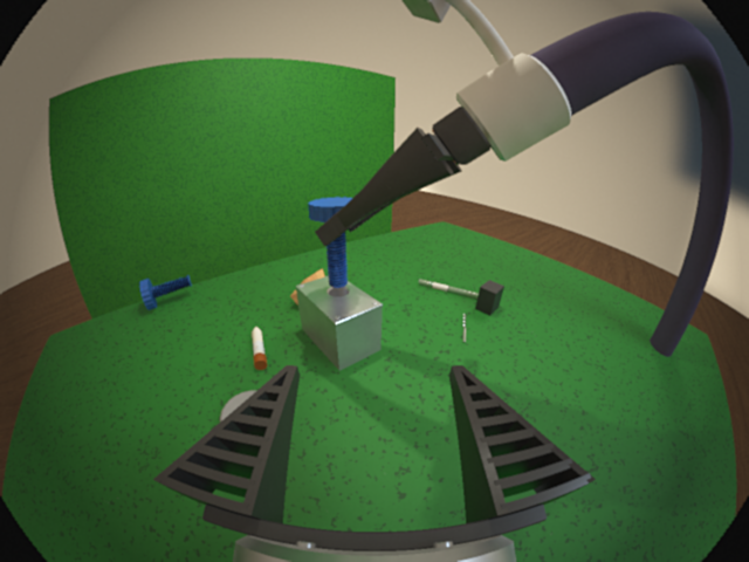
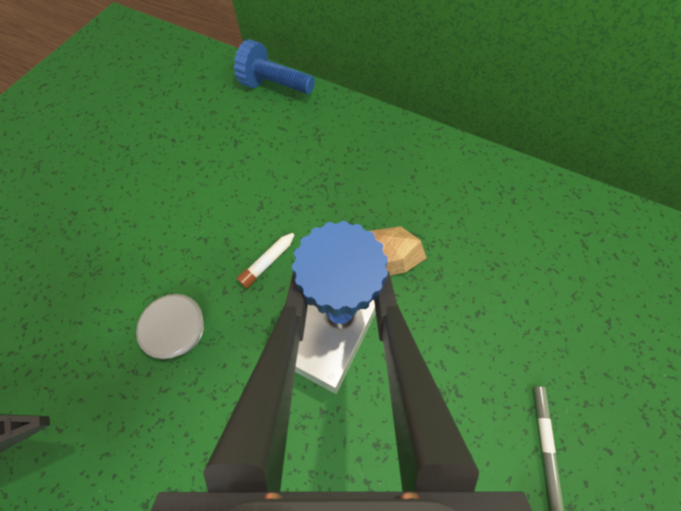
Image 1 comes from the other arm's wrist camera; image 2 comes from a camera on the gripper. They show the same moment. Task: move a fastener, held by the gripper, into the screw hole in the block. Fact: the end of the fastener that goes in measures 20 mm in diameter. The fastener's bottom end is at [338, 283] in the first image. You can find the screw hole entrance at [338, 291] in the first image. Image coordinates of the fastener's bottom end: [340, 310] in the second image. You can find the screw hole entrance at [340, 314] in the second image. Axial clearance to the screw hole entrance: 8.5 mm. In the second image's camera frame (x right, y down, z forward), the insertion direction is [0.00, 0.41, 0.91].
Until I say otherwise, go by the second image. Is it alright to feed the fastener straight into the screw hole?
Yes. It's lined up and straight, so guide it straight in.
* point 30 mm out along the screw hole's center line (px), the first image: [337, 264]
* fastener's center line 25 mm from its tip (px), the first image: [336, 261]
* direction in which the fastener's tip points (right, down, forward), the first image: [-0.01, 0.89, 0.46]
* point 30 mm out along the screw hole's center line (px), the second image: [340, 301]
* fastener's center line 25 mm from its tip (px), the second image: [340, 299]
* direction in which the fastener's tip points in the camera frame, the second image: [0.00, 0.42, 0.91]
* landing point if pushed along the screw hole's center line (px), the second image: [340, 313]
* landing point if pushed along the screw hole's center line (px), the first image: [338, 291]
